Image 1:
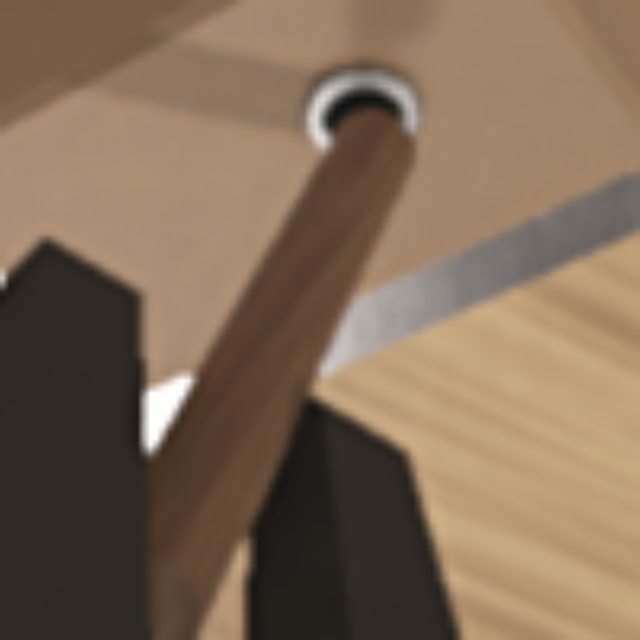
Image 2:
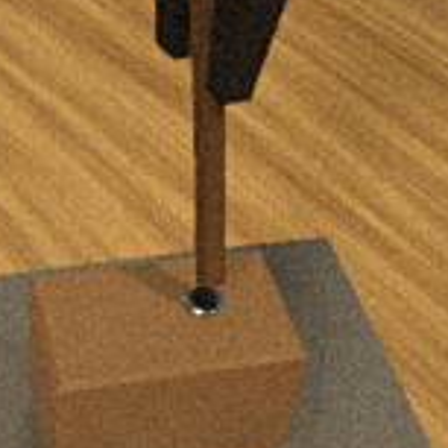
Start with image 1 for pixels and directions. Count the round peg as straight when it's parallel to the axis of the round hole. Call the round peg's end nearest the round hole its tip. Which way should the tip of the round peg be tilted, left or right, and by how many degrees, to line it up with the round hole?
Left, 11 degrees

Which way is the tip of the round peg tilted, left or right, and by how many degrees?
Right, 11 degrees

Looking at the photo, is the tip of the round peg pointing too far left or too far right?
It's pointing too far right.

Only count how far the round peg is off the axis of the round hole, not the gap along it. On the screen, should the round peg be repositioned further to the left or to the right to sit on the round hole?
It should be repositioned further to the left.

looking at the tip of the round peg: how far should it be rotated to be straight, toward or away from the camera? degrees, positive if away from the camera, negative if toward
-21°
